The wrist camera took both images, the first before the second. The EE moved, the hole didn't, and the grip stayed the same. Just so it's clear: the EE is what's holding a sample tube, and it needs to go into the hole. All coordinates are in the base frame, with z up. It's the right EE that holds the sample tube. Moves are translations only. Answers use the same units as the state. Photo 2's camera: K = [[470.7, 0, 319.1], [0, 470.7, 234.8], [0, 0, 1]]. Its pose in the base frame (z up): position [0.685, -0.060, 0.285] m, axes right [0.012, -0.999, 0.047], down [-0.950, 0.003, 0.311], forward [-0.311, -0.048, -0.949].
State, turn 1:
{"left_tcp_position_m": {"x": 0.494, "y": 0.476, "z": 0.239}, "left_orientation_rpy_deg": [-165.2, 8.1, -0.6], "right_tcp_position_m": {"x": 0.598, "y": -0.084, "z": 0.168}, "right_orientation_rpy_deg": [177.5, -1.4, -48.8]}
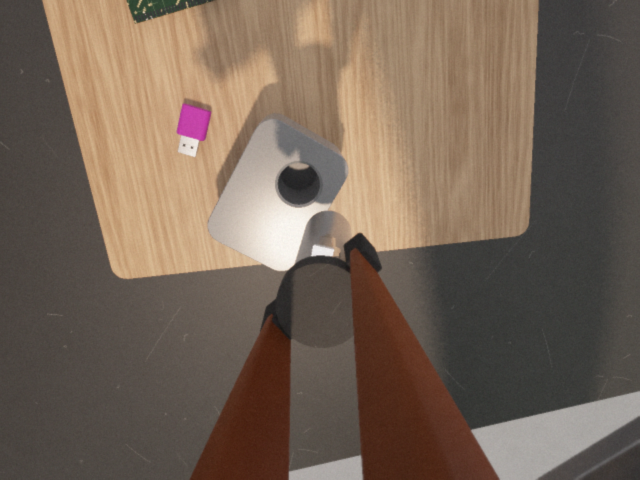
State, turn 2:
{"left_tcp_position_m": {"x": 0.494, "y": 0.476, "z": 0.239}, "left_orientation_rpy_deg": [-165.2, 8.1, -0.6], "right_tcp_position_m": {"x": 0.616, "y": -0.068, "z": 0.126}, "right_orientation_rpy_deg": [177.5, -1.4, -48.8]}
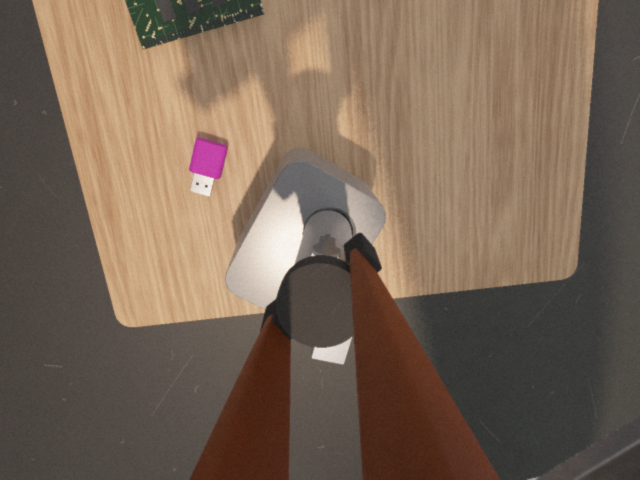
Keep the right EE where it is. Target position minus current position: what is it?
{"x": 0.000, "y": 0.000, "z": 0.000}
